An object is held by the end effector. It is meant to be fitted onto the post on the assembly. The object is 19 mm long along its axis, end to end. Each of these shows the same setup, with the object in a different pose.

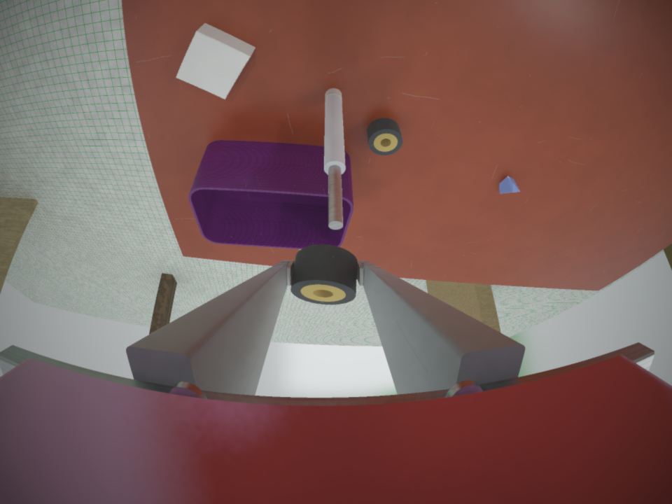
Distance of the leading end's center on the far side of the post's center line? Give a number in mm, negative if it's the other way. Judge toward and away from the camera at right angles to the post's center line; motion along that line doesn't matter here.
-1
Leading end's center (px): [326, 259]
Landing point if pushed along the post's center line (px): [326, 224]

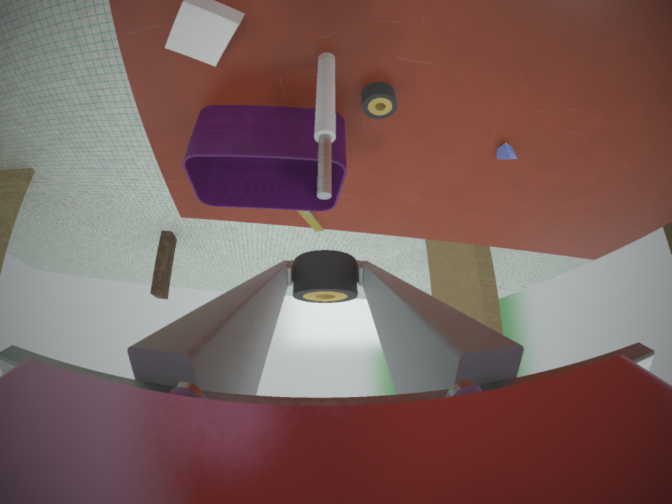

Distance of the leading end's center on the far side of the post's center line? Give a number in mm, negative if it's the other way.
0
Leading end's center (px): [325, 260]
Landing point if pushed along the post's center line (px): [325, 196]

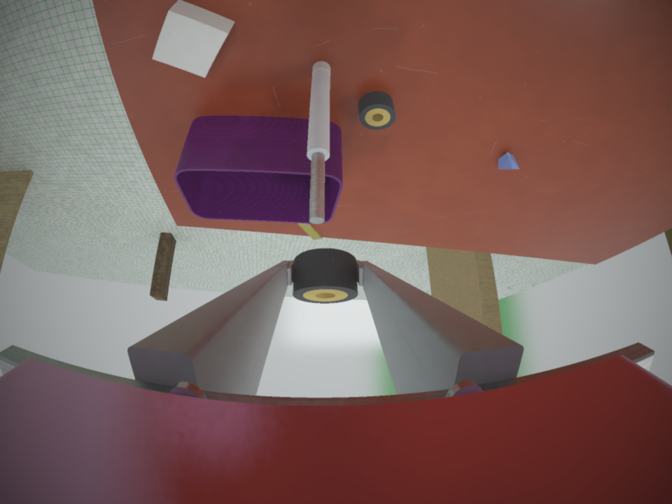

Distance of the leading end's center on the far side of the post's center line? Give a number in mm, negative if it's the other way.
2
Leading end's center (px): [325, 260]
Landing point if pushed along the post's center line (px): [325, 222]

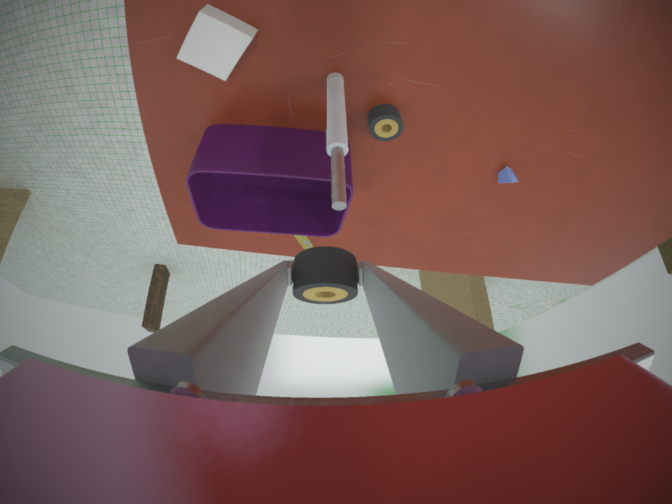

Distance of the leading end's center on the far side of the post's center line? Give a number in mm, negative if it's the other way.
7
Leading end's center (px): [325, 260]
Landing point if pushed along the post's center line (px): [325, 213]

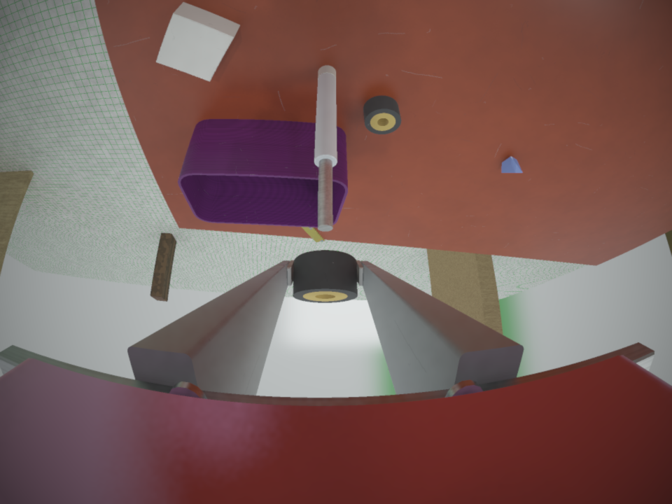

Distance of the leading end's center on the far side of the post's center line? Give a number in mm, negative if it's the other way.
0
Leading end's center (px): [325, 260]
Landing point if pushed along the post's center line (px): [325, 228]

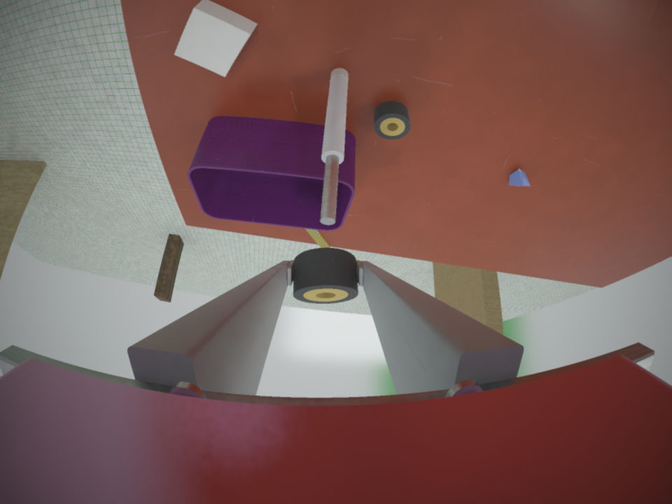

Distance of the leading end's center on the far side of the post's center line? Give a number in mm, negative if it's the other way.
2
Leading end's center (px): [324, 260]
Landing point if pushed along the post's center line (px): [327, 223]

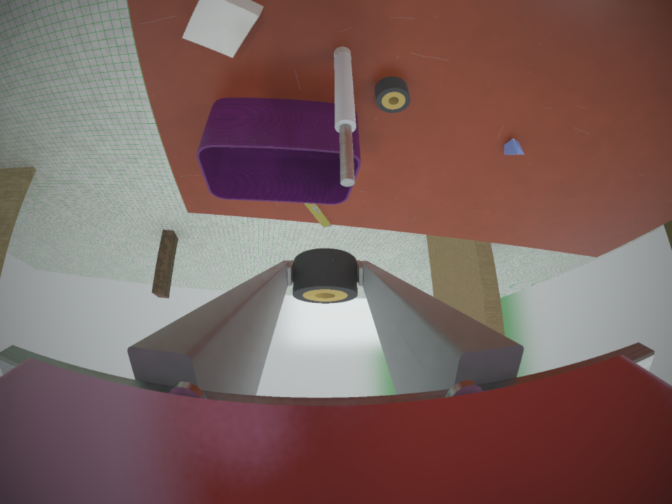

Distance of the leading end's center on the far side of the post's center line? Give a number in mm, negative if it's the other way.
2
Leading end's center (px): [325, 260]
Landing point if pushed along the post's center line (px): [325, 184]

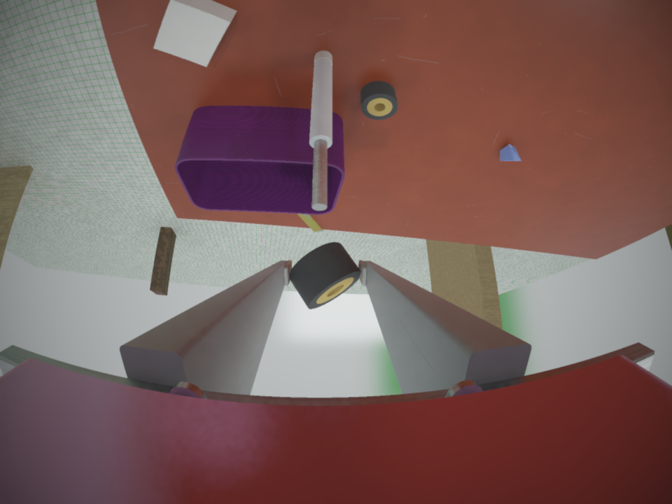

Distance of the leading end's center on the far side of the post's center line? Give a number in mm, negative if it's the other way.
6
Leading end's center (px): [315, 261]
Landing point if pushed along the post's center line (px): [315, 212]
